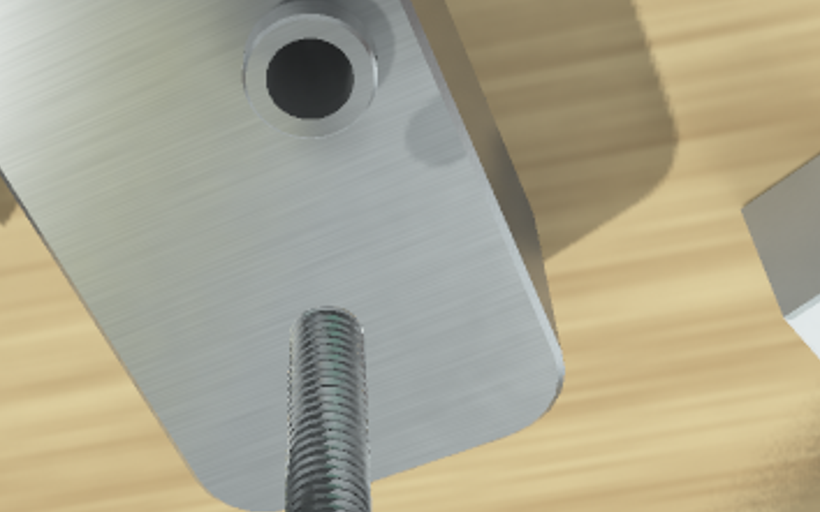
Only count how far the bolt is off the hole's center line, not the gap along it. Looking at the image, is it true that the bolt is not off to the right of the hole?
No

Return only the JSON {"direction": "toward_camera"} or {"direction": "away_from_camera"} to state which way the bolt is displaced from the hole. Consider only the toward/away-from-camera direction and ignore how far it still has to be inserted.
{"direction": "away_from_camera"}

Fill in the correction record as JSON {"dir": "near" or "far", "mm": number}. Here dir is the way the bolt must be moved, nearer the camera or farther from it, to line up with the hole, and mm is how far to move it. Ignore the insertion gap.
{"dir": "near", "mm": 19.4}

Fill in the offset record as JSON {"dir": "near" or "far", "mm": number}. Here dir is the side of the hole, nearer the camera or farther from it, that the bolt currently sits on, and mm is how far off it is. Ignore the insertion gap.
{"dir": "far", "mm": 19.4}
